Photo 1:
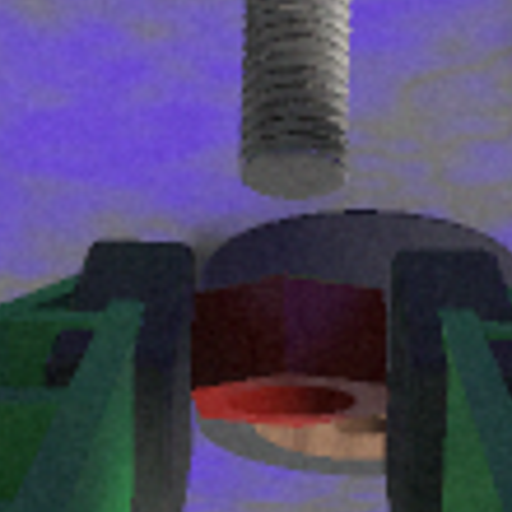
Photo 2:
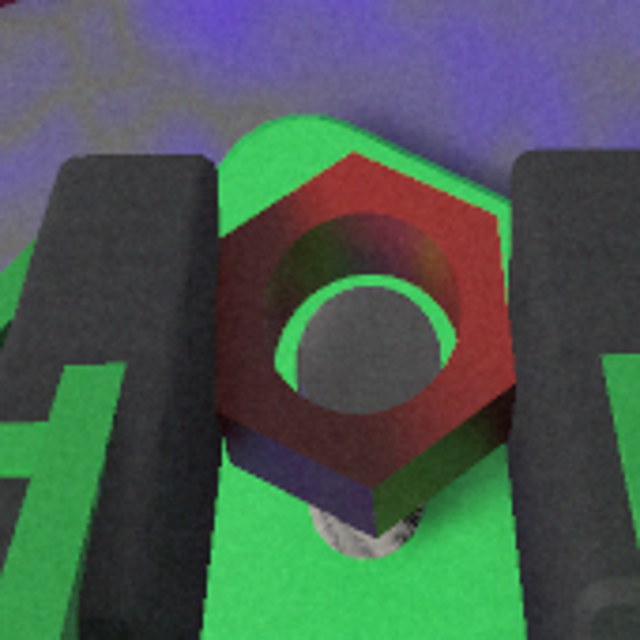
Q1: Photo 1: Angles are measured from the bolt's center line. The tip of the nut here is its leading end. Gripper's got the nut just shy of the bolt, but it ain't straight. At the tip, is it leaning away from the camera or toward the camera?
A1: Toward

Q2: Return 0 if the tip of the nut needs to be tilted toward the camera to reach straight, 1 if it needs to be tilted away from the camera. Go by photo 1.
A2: 1

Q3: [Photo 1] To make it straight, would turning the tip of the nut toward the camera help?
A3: No

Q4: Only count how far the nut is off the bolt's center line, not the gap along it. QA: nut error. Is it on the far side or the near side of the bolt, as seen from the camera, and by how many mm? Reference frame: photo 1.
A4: Near side, 3.4 mm
